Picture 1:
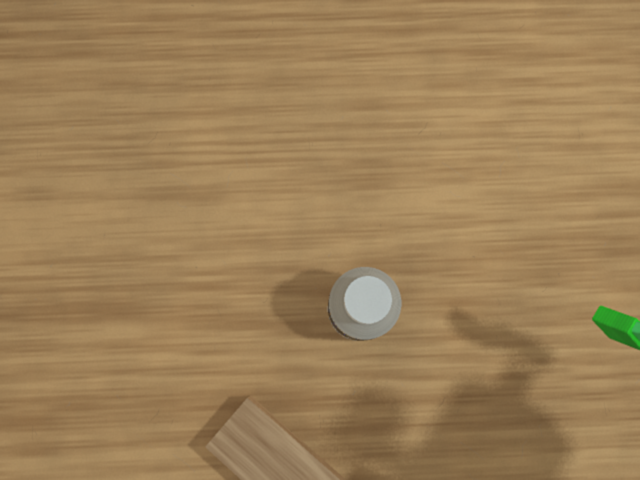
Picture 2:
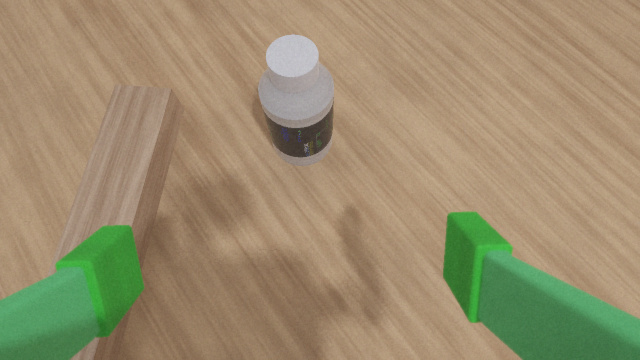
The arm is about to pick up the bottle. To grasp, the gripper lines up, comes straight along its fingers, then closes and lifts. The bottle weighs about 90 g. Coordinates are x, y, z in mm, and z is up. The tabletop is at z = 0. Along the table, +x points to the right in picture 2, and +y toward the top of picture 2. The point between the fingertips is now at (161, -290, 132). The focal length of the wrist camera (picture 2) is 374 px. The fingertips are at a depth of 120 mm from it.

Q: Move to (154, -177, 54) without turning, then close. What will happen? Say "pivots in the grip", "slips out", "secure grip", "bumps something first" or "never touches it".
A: secure grip

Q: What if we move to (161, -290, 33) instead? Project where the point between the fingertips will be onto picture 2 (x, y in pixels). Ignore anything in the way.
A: (306, 286)

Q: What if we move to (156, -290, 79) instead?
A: (290, 274)

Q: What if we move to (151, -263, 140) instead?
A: (263, 164)

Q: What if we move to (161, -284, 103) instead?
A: (298, 249)

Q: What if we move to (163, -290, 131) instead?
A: (299, 252)

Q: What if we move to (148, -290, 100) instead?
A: (267, 267)
